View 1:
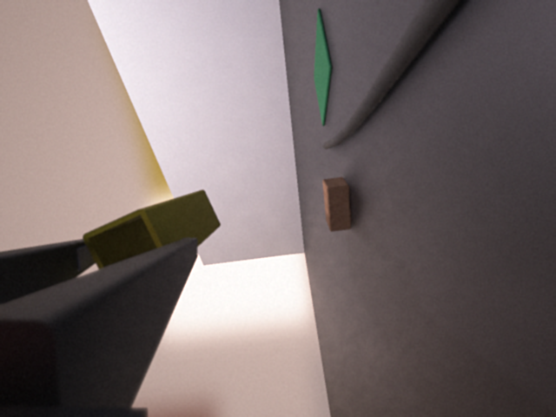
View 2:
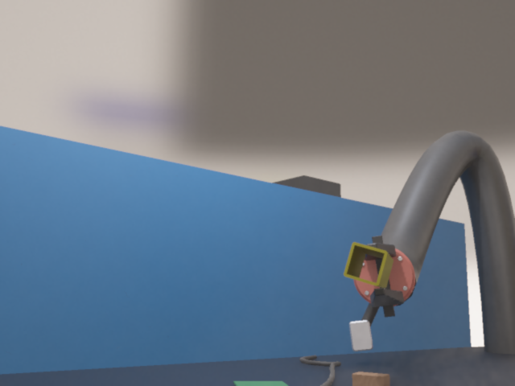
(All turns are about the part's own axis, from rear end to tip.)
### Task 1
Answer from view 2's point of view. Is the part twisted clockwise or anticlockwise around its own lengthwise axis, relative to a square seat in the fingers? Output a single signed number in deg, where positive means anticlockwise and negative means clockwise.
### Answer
-24
